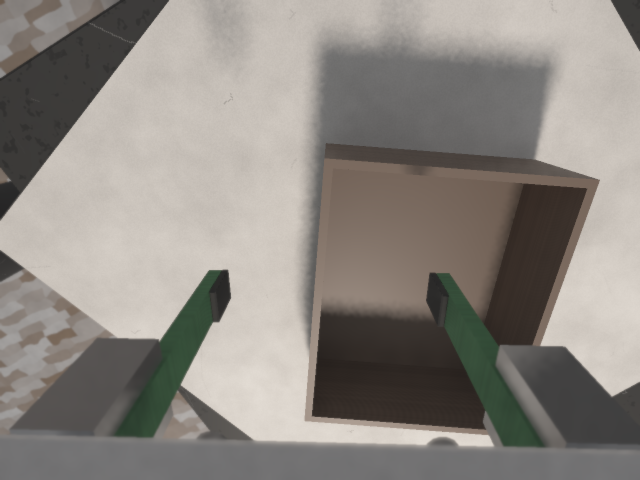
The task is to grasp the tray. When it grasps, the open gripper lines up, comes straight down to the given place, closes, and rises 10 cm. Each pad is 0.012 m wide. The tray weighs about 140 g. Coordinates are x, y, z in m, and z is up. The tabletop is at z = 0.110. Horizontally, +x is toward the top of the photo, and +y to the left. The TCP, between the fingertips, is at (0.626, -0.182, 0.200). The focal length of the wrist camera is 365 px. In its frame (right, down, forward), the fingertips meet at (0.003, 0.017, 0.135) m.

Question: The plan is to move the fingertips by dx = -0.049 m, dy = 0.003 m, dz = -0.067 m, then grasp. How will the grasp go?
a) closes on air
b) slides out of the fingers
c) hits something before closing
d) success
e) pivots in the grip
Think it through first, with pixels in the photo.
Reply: Open fingertips: (260, 303) and (384, 305)
Their height above the table: 0.023 m
Way in: clear.
The fingers overlap it by 0.030 m from their tips.
Width at the pads: 0.004 m
Once gripped, the pads press on it head-on.
Weight: about 140 g
Center of mass: (415, 285), 0.059 m horizontally from the middle of where it's gripped
The pads can hold that.
Answer: d

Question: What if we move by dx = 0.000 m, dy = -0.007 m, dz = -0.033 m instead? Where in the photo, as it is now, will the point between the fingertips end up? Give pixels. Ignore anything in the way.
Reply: (343, 249)

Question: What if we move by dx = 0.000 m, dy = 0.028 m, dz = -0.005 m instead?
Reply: (255, 278)
